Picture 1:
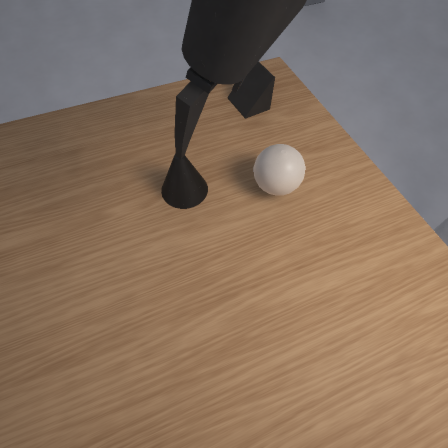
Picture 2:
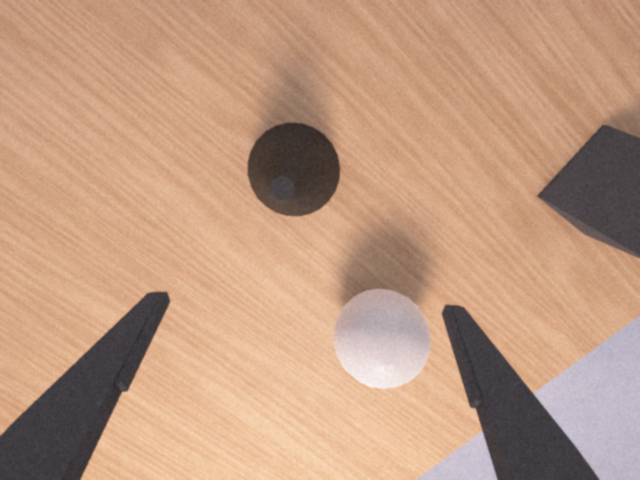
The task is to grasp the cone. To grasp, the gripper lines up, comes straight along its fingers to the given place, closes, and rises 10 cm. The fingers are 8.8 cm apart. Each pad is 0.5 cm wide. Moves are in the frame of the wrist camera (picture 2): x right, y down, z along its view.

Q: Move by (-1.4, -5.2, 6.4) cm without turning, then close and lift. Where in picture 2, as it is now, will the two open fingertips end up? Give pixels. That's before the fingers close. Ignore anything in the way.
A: (196, 173) and (370, 181)

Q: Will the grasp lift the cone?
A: Yes.
